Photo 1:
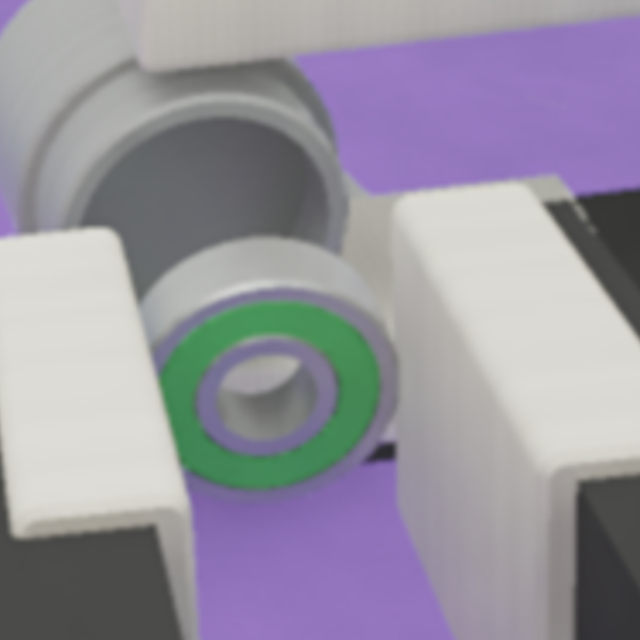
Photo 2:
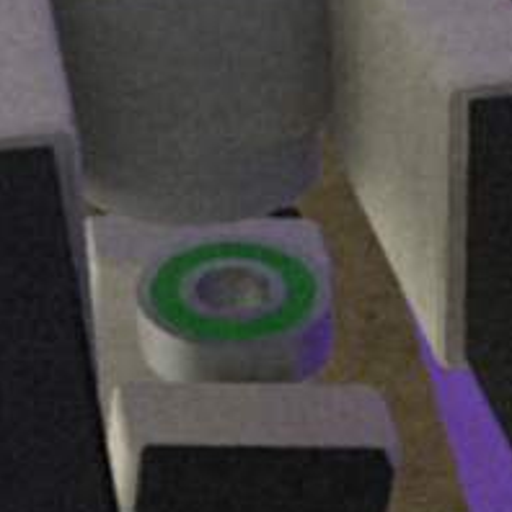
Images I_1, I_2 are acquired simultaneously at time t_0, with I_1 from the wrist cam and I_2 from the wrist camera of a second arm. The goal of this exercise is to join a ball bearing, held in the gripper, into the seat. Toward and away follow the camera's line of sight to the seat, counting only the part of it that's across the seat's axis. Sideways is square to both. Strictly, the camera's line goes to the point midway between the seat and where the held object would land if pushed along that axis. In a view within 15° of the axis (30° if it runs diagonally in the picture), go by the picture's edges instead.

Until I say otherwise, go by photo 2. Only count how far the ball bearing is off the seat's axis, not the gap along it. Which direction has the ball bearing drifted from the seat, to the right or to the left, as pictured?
It has drifted to the right.

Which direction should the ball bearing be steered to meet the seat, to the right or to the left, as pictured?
It should be steered to the left.

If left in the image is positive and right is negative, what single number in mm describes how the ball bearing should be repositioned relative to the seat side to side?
+2.8 mm

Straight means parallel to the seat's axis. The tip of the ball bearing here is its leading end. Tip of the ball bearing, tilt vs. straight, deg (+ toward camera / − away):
7°

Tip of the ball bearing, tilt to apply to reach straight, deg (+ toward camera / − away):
-7°
